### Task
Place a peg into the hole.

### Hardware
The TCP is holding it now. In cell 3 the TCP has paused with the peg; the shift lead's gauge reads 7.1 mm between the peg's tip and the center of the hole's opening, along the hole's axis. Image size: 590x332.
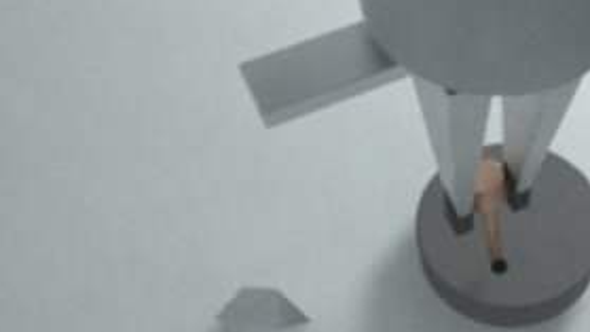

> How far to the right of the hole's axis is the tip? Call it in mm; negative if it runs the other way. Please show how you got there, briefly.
Tip at (495, 252), hole at (498, 266)
Gap along the axis ≈ 7.1 mm
Pushed straight in, it lands at (495, 260)
Its miss has a component of 4.0 px to the left
Scale that way ≈ 2.46 px/mm
Offset = 4.0 / 2.46 = 1.6 mm
Final answer: -1.6
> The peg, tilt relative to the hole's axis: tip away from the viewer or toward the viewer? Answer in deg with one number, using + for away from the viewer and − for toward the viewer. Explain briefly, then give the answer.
Tip at (495, 252)
30 mm back along its center line: (487, 208)
If it were straight, that would be at (498, 215)
The difference has a component of 6.8 px away from the viewer
At about 2.37 px/mm, that's 6.8 / 2.37 = 2.9 mm
Its rear end leans asin(2.9 / 30) = 6° that way, so its tip points toward the viewer
Final answer: -6
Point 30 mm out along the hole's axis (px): (501, 230)
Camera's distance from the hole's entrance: 32.4 cm
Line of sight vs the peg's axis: 34 degrees
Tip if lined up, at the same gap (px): (499, 258)
